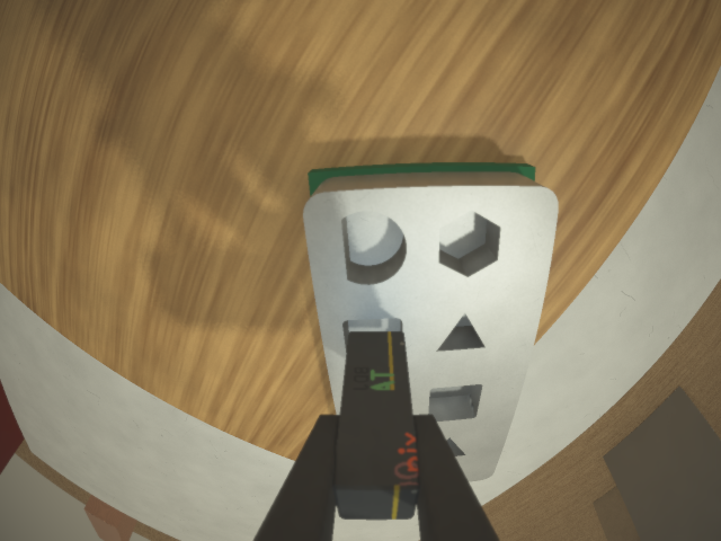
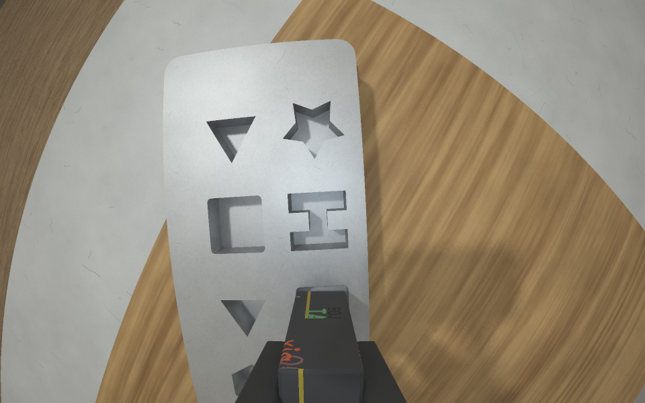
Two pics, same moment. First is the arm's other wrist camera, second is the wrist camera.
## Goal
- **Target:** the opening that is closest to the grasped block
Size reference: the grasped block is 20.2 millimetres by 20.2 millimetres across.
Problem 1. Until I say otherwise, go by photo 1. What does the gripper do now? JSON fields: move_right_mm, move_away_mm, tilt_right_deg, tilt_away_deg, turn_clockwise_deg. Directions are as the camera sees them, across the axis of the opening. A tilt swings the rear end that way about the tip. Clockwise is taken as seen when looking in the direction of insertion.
{"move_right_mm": -1.0, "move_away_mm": -0.6, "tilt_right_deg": 0, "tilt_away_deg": 0, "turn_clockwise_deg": -3}
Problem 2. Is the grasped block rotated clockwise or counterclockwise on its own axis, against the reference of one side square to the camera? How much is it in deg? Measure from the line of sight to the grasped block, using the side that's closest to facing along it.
0°
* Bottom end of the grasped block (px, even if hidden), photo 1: (376, 351)
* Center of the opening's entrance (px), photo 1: (373, 343)
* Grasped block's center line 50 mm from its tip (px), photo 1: (376, 465)
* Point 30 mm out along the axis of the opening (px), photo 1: (373, 400)
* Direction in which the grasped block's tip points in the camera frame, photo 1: [0.00, -0.45, 0.89]
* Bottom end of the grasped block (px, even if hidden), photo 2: (320, 313)
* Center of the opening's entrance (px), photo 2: (323, 310)
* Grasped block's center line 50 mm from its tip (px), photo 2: (320, 377)
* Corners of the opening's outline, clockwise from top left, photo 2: (295, 287), (348, 284), (350, 332), (299, 334)
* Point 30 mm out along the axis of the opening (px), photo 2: (323, 341)
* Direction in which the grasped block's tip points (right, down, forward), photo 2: [0.00, -0.06, 1.00]
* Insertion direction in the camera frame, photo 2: [0.00, -0.06, 1.00]
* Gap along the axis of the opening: 4.5 mm
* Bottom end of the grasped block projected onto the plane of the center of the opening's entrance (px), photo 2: (320, 309)
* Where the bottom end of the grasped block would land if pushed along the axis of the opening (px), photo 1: (376, 344)
